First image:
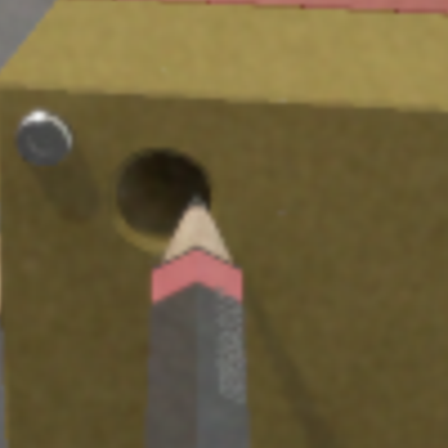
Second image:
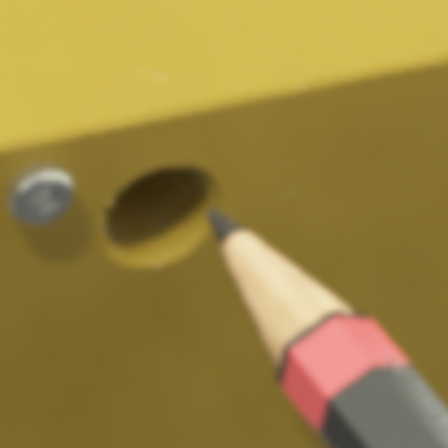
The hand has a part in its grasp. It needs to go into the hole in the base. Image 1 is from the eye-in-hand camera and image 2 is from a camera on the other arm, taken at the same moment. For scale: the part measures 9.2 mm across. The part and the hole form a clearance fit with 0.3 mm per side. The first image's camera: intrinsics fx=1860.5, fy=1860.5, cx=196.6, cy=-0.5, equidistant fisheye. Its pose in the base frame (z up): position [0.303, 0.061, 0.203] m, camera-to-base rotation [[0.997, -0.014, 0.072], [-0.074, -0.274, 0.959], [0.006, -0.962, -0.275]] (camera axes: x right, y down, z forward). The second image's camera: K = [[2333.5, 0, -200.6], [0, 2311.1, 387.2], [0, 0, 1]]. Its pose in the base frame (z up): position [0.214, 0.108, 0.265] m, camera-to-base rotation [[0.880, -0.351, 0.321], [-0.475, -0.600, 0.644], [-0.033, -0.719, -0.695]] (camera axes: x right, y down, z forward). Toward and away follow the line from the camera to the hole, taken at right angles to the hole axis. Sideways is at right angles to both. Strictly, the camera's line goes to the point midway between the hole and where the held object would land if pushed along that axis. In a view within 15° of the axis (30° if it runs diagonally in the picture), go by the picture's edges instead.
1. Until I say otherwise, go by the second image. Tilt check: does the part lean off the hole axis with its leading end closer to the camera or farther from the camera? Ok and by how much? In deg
Closer, 8.4 degrees
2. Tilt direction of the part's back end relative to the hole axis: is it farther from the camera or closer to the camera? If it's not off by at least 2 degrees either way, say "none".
Farther
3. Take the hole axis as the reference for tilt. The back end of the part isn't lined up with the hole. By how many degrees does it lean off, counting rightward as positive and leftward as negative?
+5.2°
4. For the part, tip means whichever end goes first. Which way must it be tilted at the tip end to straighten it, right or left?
right
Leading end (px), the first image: (197, 199)
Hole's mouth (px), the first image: (162, 201)
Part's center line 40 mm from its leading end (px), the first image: (197, 425)
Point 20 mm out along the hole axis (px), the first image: (125, 283)
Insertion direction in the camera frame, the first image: [0.15, -0.27, 0.95]
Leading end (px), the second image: (210, 211)
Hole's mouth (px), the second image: (160, 217)
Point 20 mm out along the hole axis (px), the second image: (252, 364)
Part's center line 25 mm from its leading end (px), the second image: (369, 406)
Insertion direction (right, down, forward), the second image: [-0.27, -0.66, 0.70]
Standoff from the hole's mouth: 1.8 mm
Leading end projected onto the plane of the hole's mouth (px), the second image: (202, 199)
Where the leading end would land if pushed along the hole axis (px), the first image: (199, 193)
